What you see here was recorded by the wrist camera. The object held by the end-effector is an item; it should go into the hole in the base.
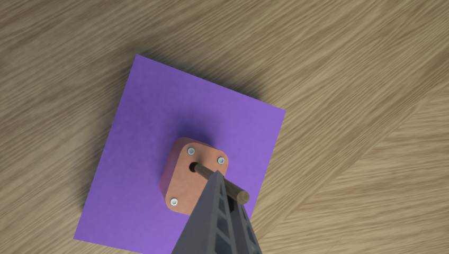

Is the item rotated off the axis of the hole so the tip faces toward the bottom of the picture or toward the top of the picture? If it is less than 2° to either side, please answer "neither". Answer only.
neither

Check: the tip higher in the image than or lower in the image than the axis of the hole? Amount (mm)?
lower, 0.8 mm

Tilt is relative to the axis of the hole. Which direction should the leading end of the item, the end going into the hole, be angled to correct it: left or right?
right

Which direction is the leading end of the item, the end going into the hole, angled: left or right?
left

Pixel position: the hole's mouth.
x=194, y=167

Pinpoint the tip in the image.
x=198, y=168

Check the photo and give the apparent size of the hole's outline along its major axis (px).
11 px

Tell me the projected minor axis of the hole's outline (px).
10 px

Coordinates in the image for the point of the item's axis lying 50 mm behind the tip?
x=226, y=186

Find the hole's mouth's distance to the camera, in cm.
20.6 cm

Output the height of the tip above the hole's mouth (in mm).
0.2 mm

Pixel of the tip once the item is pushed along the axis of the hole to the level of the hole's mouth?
x=198, y=168

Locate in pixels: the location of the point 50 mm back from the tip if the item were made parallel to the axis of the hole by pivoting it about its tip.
x=222, y=188

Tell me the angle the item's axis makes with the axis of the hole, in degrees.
2°
